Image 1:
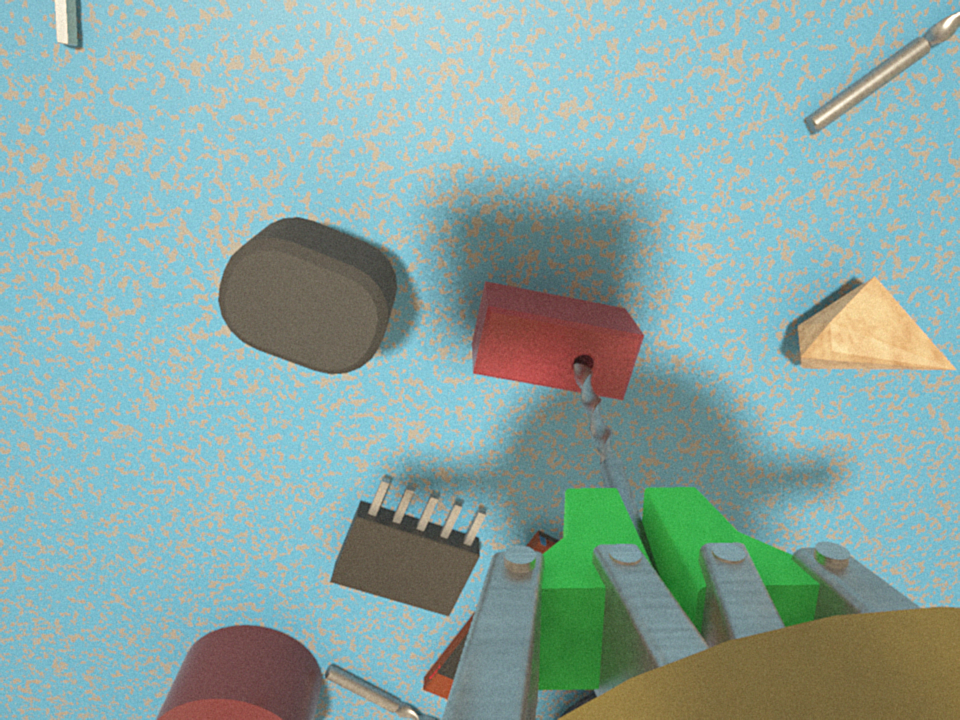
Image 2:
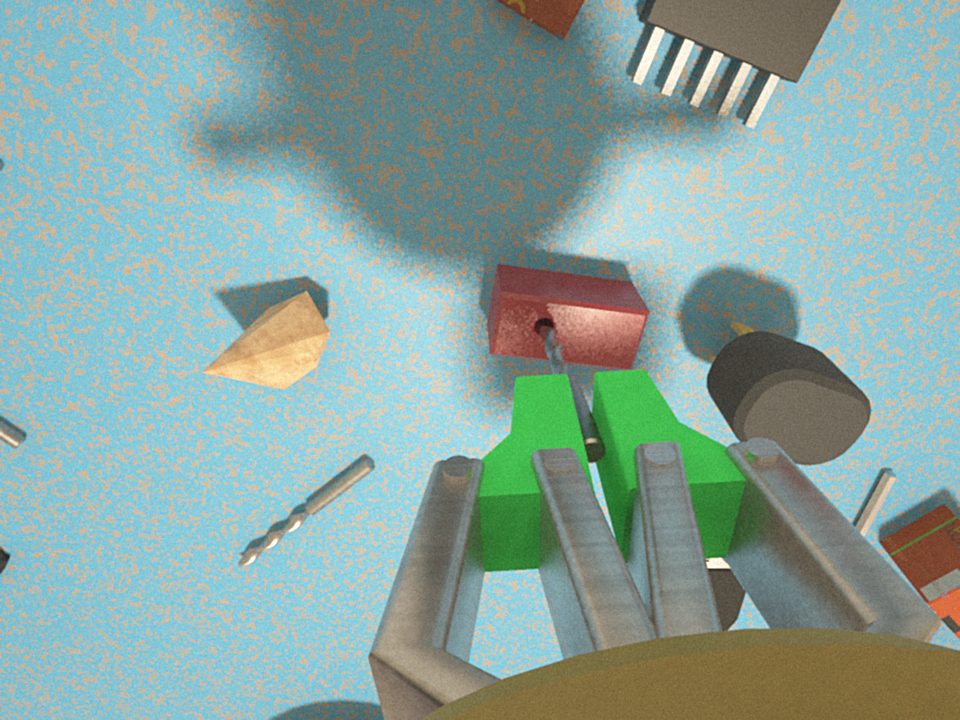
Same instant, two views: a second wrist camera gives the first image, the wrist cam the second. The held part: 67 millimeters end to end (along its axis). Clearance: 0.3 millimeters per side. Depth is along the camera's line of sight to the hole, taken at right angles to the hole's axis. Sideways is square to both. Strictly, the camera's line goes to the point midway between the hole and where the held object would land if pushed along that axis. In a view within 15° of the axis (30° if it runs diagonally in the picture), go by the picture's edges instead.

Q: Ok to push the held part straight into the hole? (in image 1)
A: No. Tilt the held part's back end 3 deg right and 7 deg toward the camera, pivoting on its leading end. Shift the held part 1 mm right. Then push it straight in.
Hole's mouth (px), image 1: (584, 364)
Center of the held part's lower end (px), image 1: (581, 368)
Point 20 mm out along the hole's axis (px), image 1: (599, 400)
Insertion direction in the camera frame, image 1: [-0.03, -0.40, 0.92]
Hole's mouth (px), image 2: (544, 327)
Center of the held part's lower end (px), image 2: (548, 330)
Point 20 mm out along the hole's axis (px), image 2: (553, 363)
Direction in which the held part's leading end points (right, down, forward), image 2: [-0.01, -0.35, 0.94]
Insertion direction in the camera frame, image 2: [-0.02, -0.48, 0.88]
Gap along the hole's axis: 2 mm
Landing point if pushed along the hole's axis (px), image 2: (547, 327)
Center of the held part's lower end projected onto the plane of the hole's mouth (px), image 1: (580, 365)
